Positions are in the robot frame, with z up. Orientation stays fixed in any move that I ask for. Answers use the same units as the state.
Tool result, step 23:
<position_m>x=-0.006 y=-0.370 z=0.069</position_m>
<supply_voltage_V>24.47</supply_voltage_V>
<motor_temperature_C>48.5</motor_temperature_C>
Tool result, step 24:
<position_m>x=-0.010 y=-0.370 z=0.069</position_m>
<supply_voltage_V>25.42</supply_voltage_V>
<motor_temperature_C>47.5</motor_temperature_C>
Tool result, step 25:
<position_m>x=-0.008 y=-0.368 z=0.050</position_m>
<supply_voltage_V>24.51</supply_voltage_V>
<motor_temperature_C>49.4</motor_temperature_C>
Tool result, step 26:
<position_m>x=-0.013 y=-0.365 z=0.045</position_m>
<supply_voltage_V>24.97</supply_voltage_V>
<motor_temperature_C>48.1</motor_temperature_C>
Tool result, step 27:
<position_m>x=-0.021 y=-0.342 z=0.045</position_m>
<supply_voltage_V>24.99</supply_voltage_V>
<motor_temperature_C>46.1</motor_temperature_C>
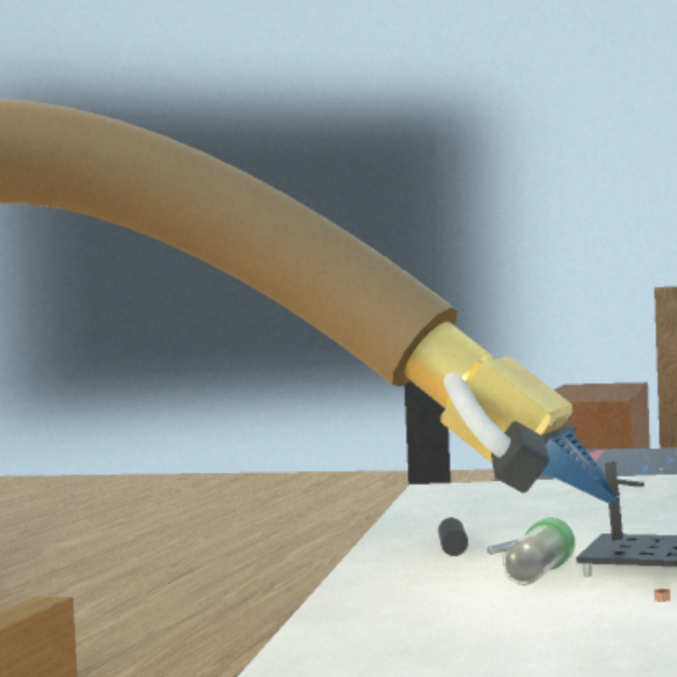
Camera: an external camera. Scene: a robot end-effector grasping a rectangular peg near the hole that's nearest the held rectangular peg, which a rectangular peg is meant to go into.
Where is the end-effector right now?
x=-0.021 y=-0.342 z=0.045
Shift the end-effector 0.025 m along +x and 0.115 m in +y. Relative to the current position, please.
x=0.025 y=0.115 z=0.000
